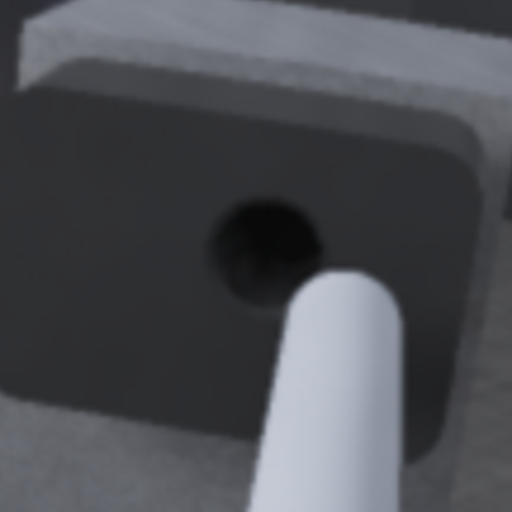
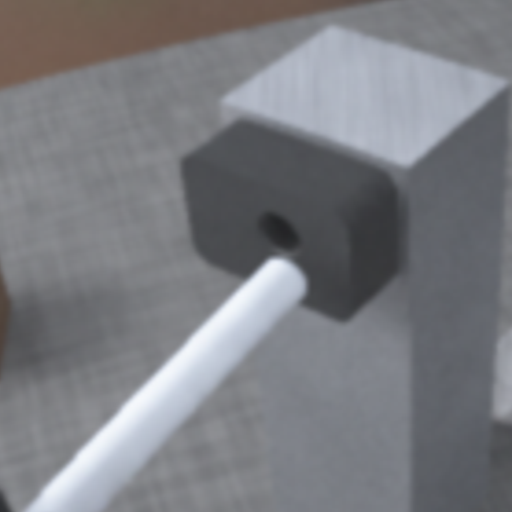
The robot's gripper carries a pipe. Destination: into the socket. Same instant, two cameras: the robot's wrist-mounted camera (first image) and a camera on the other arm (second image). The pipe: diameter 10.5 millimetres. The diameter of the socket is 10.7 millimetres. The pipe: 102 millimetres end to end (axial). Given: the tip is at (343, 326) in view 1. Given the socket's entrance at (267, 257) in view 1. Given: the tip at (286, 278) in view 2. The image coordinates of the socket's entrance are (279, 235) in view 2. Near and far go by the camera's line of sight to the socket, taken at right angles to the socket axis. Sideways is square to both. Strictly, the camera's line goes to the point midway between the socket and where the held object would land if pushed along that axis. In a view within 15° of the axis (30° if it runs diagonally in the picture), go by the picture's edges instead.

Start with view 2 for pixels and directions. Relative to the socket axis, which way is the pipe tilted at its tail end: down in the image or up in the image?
Down

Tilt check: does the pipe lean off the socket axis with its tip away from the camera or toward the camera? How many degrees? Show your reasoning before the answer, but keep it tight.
If it were straight, the pipe would be seen about 55° from end-on
It's seen about 54° from end-on
Its tail end leans 55 - 54 = 1° toward the camera, so its tip points away from the camera
So: Away, 1°

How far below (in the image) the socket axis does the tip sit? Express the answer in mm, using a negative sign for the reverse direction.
8.5

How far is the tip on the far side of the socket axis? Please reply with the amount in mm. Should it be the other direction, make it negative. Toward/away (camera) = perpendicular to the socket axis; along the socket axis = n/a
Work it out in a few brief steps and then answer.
View 2: tip at (286, 278), socket at (279, 235)
View 1: tip at (343, 326), socket at (267, 257)
Let g be the gap along the axis, d the offset away from view 2's camera, and s the offset downward in view 2
s ≈ 8.5 mm
In view 2 it looks 5.0 mm out along the axis: 0.81 g + 0.59 d - 0.01 s = 5.0
In view 1 it looks 2.2 mm out along the axis: 0.3 g + 0.9 d + 0.33 s = 2.2
Solving: g = 8.9 mm, d = -3.7 mm
So: -3.7

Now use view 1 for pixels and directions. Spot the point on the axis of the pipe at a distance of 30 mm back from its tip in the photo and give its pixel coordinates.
(330, 457)

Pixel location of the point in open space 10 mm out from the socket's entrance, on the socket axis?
(251, 286)

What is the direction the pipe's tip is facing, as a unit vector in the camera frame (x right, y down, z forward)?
[0.10, -0.38, 0.92]

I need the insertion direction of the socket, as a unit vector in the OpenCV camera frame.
[0.17, -0.36, 0.92]

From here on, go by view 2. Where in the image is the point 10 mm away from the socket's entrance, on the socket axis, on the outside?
(251, 258)

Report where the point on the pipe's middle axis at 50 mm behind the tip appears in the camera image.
(145, 424)

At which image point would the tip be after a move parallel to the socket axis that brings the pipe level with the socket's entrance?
(310, 257)

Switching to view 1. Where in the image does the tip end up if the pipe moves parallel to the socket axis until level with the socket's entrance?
(352, 298)
